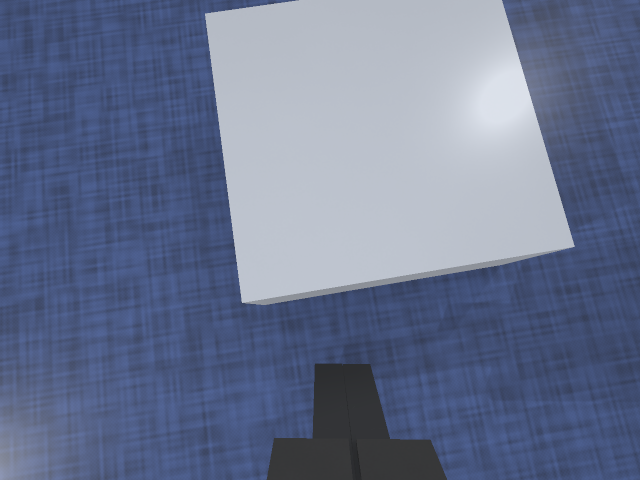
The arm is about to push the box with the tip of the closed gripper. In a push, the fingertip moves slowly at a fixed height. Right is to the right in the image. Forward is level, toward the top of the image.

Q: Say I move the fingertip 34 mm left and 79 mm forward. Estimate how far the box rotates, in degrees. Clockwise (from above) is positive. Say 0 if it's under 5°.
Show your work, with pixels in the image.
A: The push goes from [342, 377] to [265, 195].
In the image, it goes mostly up.
The center of mass is at [369, 153]. Projected to the push's height, it's at [364, 167].
The push's line passes left of the center of mass.
Pushing up, left of the center of mass, turns it clockwise.
Answer: 33

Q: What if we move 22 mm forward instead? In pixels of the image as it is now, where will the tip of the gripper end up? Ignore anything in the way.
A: [341, 322]

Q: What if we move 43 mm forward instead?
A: [341, 274]

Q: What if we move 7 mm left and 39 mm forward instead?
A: [324, 282]

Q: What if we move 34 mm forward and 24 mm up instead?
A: [345, 292]
